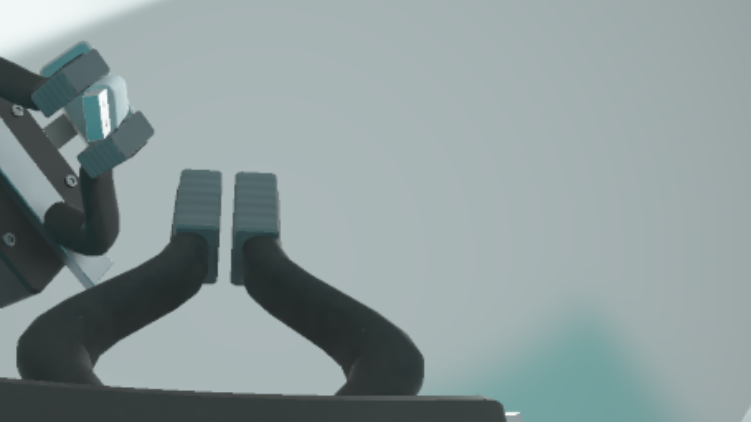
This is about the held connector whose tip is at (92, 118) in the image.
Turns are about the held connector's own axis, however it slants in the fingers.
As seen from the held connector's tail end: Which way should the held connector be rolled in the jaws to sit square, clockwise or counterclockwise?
clockwise
